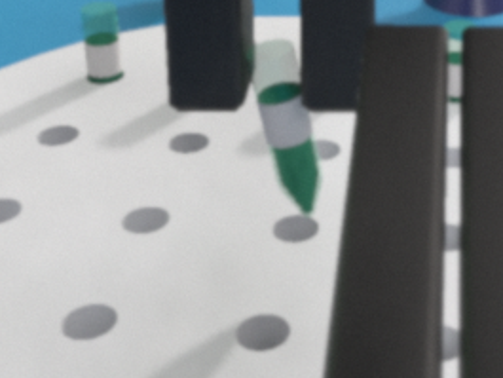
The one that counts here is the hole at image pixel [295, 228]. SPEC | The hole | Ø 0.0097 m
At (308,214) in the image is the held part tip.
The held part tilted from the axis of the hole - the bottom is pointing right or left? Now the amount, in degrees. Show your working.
Bottom at (308,214)
30 mm back along its center line: (276,78)
If it were straight, that would be at (306,75)
The difference has a component of 30.2 px left
At about 5.54 px/mm, that's 30.2 / 5.54 = 5.5 mm
Its rear end leans asin(5.5 / 30) = 11° that way, so its bottom points right
Final answer: right, 11°
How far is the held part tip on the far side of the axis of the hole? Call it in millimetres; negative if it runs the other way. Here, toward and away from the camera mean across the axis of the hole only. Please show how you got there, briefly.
Bottom at (308,214), hole at (295,228)
Gap along the axis ≈ 10.9 mm
Pushed straight in, it lands at (309,260)
Its miss has a component of 32.8 px toward the camera
Scale that way ≈ 2.98 px/mm
Offset = 32.8 / 2.98 = 11.0 mm
Final answer: -11.0
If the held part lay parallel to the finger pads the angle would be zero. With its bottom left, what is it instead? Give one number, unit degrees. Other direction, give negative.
-10
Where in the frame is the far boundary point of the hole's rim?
(295,215)
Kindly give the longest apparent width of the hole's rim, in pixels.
47 px
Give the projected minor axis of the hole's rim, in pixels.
27 px
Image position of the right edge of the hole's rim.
(319,227)
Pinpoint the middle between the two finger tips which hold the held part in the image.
(277,93)
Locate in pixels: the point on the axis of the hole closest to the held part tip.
(294,183)
